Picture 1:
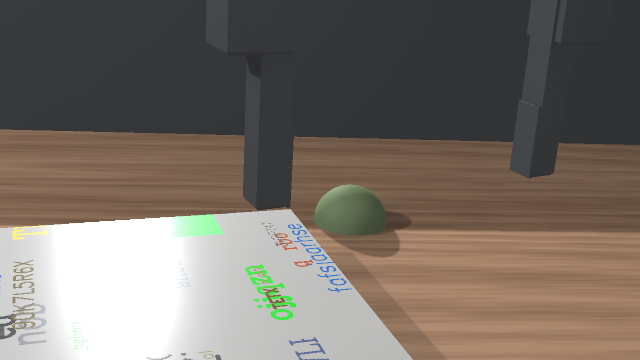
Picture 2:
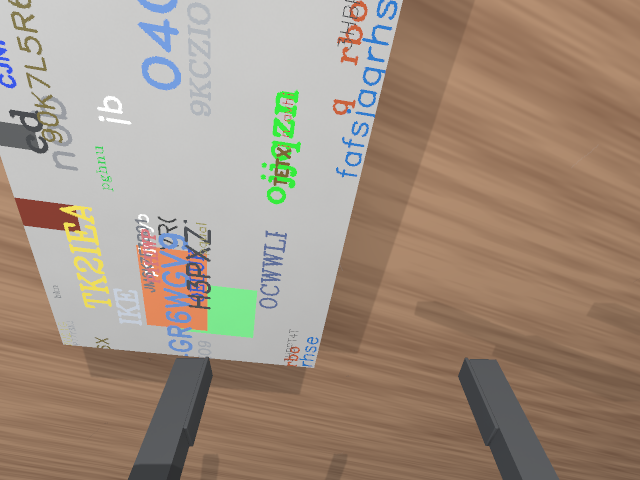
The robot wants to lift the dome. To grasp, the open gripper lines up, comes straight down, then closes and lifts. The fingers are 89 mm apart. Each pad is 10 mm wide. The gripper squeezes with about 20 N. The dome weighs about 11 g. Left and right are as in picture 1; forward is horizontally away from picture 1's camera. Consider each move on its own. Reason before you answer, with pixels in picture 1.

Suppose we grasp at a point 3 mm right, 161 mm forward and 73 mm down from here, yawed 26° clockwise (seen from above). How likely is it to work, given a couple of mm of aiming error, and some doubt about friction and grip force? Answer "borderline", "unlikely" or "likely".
Open fingertips: (288, 212) and (454, 221)
Their height above the table: 11 mm
Way in: clear.
The fingers overlap it by 4 mm from their tips.
They only catch its edge, so the first finger pushes it aside.
Answer: unlikely

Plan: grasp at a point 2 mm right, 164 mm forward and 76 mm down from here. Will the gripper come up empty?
Open fingertips: (293, 230) and (437, 210)
Their height above the table: 8 mm
Way in: clear.
The fingers overlap it by 7 mm from their tips.
They meet a corner or a slope.
That's too steep for friction to hold.
Answer: Yes.

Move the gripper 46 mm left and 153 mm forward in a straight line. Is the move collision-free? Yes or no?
Path of the gripper's tip: (409, 186) to (285, 80)
Height above the table: 84 mm to 84 mm
Nothing is in the way.
Answer: Yes

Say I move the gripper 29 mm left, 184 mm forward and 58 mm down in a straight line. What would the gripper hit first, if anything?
Path of the gripper's tip: (409, 186) to (314, 173)
Height above the table: 84 mm to 26 mm
Nothing is in the way.
Answer: Nothing
